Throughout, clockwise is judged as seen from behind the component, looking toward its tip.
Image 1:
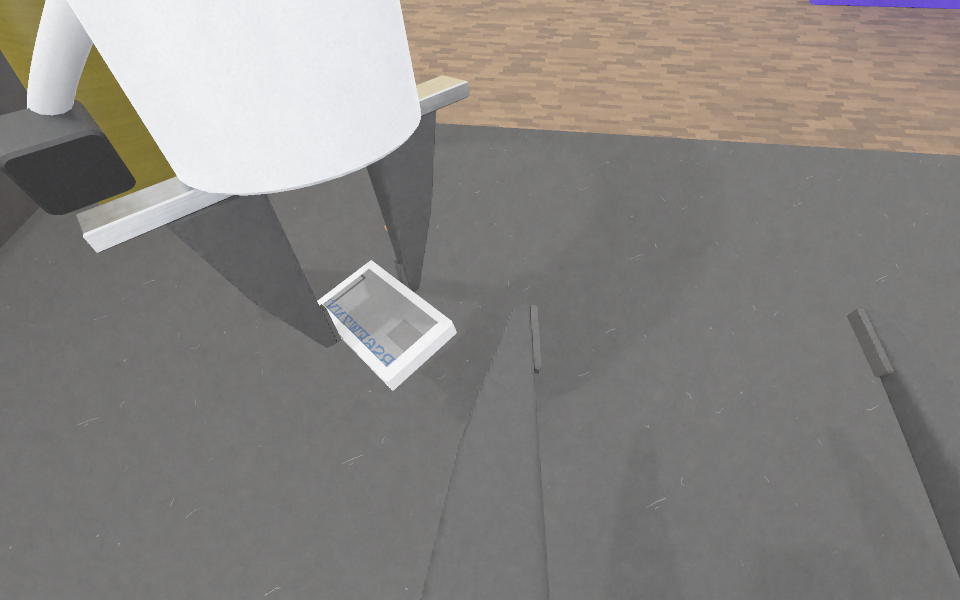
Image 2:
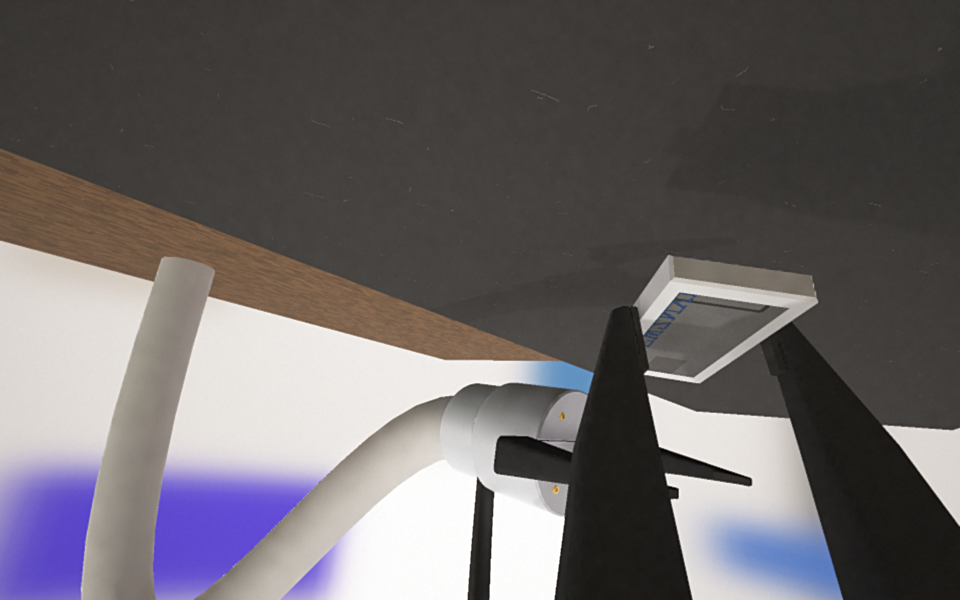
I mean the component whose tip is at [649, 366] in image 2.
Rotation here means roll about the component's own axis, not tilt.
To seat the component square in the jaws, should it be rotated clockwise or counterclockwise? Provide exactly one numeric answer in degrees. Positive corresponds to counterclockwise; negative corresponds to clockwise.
+9
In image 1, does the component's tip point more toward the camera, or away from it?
Toward
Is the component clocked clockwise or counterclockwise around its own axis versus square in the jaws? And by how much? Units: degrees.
9° clockwise
